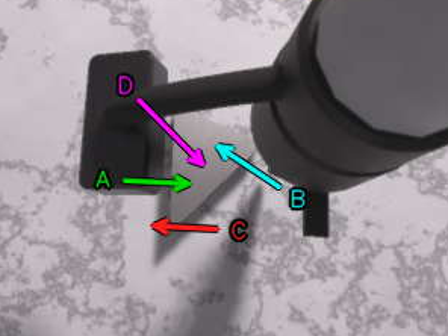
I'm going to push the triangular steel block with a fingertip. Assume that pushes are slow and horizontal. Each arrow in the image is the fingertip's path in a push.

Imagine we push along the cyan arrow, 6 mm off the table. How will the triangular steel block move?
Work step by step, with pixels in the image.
The push goes from (279, 187) to (218, 146).
In the image, it goes mostly left.
The center of mass is at (201, 162).
The push's line passes above the center of mass.
Pushing left, above the center of mass, turns it counterclockwise.
Answer: It slides, and turns counterclockwise by about 30° (seen from above).
